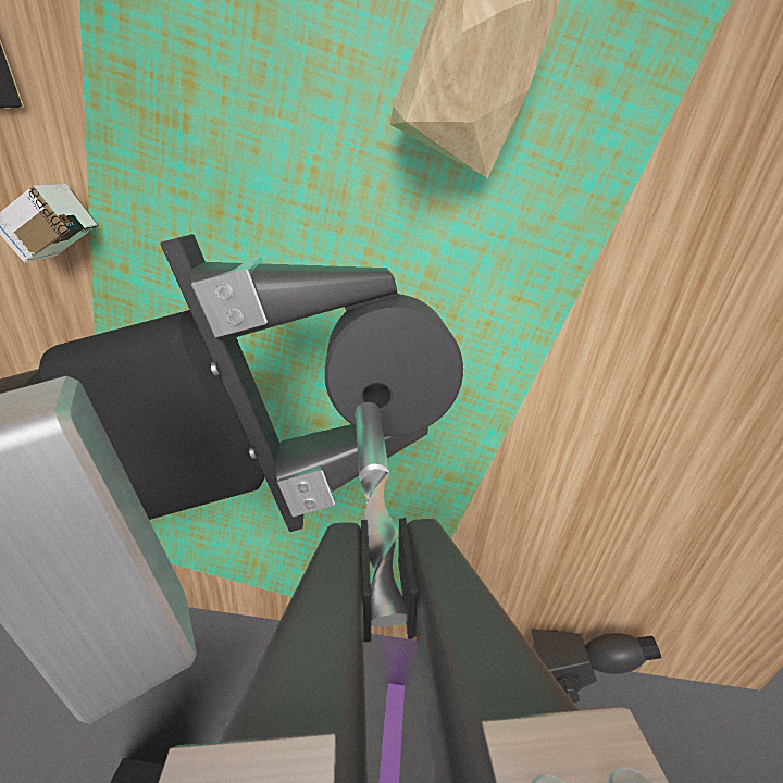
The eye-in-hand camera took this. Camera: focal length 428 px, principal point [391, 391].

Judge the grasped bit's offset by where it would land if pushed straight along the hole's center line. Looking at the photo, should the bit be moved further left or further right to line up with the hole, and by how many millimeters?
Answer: Further right, 3.5 mm
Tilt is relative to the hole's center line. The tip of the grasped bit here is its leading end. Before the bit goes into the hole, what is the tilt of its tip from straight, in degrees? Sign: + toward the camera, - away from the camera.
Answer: +7°
